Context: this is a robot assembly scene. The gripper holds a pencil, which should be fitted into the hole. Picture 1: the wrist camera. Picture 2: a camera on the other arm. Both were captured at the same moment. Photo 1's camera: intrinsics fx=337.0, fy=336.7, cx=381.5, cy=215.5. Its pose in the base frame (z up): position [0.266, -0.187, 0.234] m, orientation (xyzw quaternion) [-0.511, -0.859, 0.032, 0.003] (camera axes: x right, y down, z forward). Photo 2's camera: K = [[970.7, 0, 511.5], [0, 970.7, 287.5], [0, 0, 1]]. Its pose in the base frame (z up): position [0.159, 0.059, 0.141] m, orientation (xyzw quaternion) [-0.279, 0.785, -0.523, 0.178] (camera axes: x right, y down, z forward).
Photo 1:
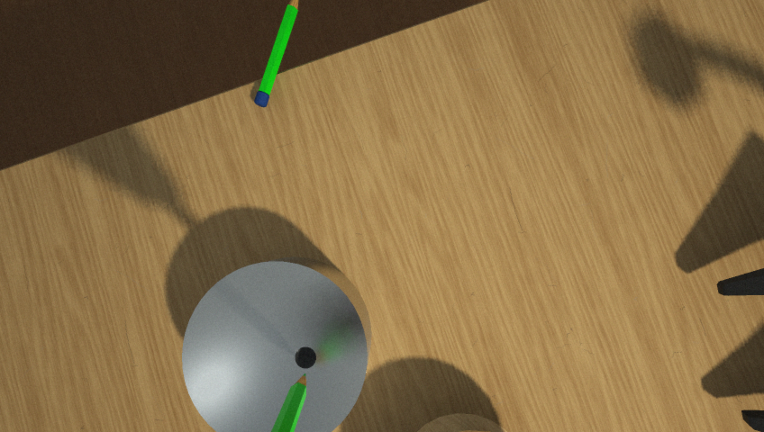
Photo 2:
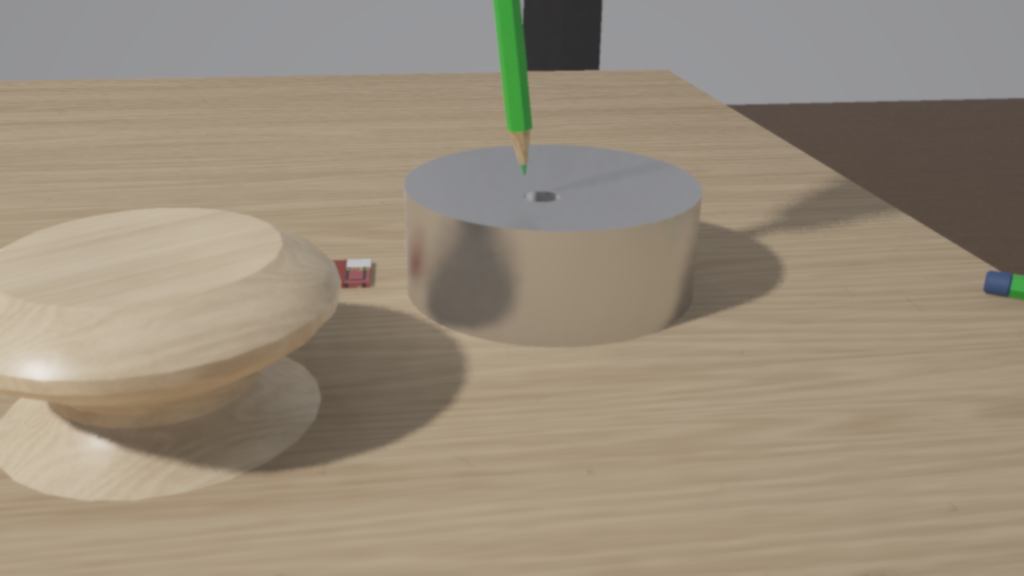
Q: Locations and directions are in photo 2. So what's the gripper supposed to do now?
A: Tilt the pencil's tail end 7° right and 2° away from the camera, pivoting on its leading end. Shift the pencil 6 mm right. Then slide it straight in.
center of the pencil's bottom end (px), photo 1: [305, 374]
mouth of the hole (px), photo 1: [305, 357]
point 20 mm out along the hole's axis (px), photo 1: [295, 371]
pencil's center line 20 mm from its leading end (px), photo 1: [296, 395]
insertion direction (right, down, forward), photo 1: [0.03, 0.06, 1.00]
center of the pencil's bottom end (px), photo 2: [524, 174]
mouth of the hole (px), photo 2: [541, 196]
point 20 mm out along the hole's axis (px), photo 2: [543, 139]
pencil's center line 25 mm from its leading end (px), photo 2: [517, 101]
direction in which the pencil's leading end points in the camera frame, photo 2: [0.10, 0.90, 0.42]
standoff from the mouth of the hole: 8 mm
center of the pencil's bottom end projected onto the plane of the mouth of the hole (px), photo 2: [524, 197]
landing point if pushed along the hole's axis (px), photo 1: [308, 368]
